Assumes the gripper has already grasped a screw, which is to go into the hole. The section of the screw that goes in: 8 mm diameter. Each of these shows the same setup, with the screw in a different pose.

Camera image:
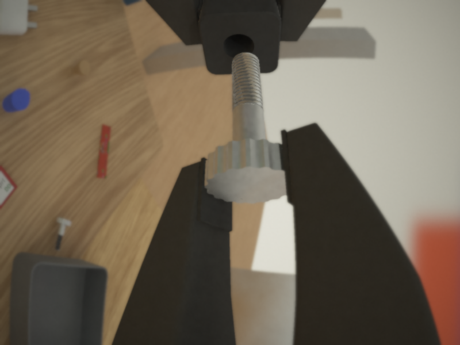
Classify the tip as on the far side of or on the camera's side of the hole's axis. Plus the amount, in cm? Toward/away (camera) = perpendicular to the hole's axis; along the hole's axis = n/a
Far side, 0.3 cm
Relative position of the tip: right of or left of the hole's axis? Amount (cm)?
Right, 0.2 cm
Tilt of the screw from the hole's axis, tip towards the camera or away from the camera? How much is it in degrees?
0°
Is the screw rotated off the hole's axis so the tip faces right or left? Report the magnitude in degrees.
0°
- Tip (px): [245, 62]
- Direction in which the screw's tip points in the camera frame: [0.00, -0.89, 0.45]

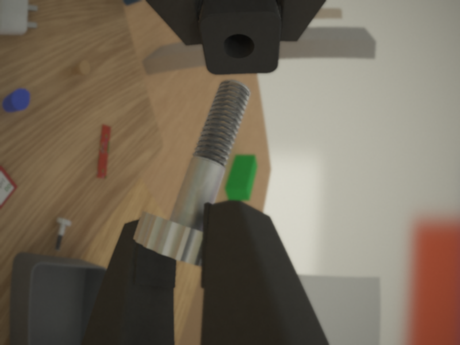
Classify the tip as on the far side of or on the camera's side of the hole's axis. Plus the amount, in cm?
Camera's side, 0.2 cm
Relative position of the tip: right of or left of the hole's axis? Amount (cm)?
Left, 0.1 cm
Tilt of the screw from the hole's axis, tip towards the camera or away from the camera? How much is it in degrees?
Towards, 11°
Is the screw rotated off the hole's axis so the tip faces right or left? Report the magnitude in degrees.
Right, 17°
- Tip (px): [235, 88]
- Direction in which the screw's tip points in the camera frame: [0.30, -0.92, 0.24]

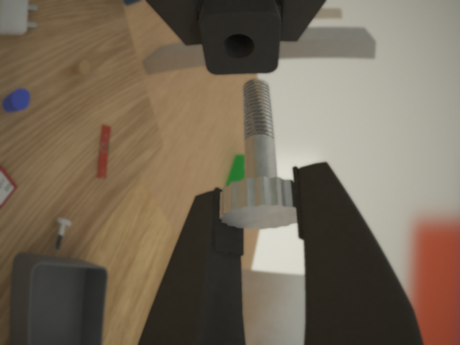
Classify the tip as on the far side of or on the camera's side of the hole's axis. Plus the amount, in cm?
Far side, 0.9 cm
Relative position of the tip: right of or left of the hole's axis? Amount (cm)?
Right, 0.4 cm
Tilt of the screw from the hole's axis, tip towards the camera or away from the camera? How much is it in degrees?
0°
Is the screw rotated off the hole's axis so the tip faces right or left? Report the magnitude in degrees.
0°
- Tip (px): [256, 87]
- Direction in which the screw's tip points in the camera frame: [0.01, -0.90, 0.44]
